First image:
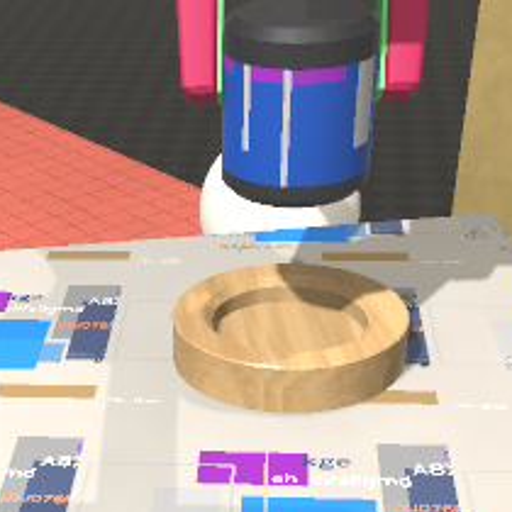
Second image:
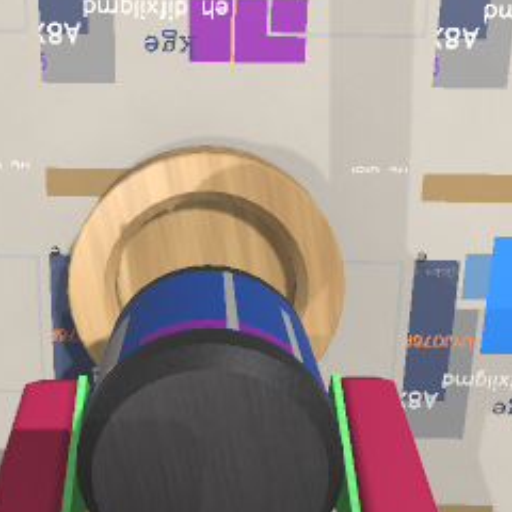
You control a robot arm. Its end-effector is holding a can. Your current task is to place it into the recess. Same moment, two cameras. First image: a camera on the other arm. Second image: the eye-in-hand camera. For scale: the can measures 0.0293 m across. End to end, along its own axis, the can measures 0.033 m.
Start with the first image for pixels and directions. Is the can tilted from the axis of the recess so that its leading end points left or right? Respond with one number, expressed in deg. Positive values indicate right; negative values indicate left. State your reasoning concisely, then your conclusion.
Leading end at [294, 184]
30 mm back along its center line: [301, 25]
If it were straight, that would be at [301, 25]
The difference has a component of 0.1 px left
At about 5.42 px/mm, that's 0.1 / 5.42 = 0.0 mm
Its tail end leans asin(0.0 / 30) = 0° that way
=> 0
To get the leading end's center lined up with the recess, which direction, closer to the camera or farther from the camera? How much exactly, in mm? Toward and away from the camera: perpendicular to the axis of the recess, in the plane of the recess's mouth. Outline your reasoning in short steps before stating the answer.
The first image: leading end at [294, 184], recess at [289, 311]
The second image: leading end at [208, 355], recess at [205, 291]
Let g be the gap along the axis, d the offset away from the first image's camera, and s the offset to the right in the first image
s ≈ -0.4 mm
In the first image it looks 25.0 mm out along the axis: 0.9 g + 0.43 d = 25.0
In the second image it looks 9.4 mm out along the axis: 0.32 g + 0.95 d - 0.04 s = 9.4
Solving: g = 27.5 mm, d = 0.6 mm
=> 0.6 mm closer
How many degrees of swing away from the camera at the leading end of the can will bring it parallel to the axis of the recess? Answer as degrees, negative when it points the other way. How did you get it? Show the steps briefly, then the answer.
Leading end at [294, 184]
30 mm back along its center line: [301, 25]
If it were straight, that would be at [301, 25]
The difference has a component of 0.0 px closer to the camera
At about 1.38 px/mm, that's 0.0 / 1.38 = 0.0 mm
Its tail end leans asin(0.0 / 30) = 0° that way
=> 0
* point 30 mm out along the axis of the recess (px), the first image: [296, 172]
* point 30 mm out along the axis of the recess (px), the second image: [205, 358]
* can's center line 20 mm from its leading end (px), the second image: [209, 421]
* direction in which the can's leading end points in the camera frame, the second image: [0.02, -0.28, 0.96]
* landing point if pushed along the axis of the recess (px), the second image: [207, 295]
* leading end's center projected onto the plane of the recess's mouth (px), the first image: [288, 309]
